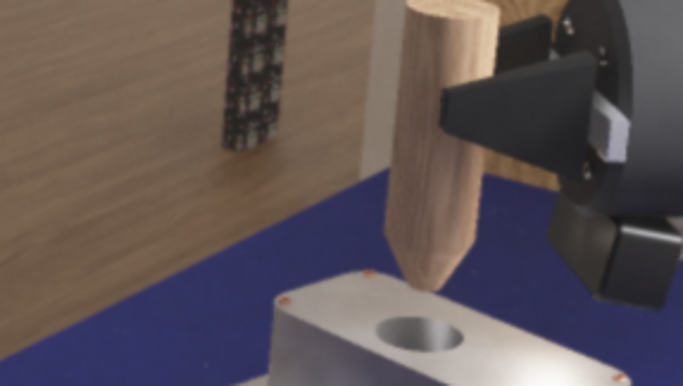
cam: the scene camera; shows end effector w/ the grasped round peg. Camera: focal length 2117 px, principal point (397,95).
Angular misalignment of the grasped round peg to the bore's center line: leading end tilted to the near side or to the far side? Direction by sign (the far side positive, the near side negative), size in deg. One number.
0.0
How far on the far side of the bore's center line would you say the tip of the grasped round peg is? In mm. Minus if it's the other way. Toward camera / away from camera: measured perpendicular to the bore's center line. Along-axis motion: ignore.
0.0
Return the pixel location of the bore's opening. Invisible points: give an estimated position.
(419,334)
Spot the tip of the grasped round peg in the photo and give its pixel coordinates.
(423,285)
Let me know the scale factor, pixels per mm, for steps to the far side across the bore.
1.2
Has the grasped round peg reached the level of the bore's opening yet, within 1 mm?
No
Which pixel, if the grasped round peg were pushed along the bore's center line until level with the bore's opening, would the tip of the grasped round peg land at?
(418,334)
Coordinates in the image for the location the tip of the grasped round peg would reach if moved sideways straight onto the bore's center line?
(424,285)
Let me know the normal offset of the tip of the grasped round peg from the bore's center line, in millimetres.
0.1 mm
